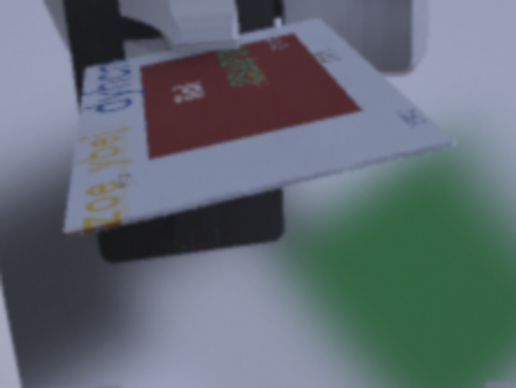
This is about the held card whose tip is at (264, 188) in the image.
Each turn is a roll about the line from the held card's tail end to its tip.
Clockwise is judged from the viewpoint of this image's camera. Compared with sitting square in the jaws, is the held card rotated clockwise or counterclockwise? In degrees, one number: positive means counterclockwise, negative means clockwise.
8
